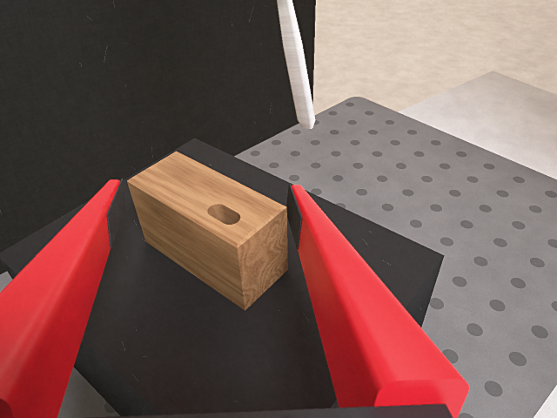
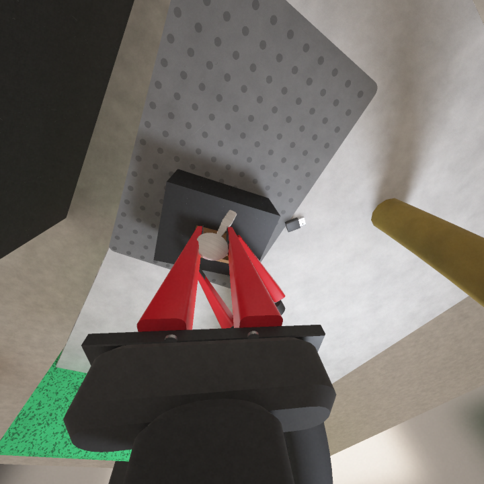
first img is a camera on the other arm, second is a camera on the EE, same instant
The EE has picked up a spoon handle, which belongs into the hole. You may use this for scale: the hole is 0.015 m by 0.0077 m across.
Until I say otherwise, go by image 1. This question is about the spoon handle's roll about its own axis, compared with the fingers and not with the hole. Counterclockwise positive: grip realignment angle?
+22.1°

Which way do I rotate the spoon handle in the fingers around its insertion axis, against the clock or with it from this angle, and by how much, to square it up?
Against the clock, 22.1°

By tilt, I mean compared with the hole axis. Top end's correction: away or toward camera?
toward

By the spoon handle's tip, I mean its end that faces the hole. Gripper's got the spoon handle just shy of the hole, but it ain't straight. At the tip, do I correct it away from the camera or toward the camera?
Away

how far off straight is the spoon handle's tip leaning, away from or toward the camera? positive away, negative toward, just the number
-10.9°

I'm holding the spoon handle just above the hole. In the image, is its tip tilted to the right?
Yes

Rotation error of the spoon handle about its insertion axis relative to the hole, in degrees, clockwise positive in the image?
+6.9

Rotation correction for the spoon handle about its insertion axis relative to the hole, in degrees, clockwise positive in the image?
-6.9

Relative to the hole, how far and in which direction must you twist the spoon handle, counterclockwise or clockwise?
Twist it 6.9° counterclockwise.

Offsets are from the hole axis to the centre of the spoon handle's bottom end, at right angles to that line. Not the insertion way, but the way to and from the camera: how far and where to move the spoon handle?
59.9 mm closer to the camera

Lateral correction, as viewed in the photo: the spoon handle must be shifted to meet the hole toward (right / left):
Left

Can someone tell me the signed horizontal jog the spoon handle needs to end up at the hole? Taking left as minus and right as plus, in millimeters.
-38.1 mm

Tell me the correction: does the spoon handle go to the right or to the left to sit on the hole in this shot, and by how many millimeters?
To the left, 38.1 millimeters
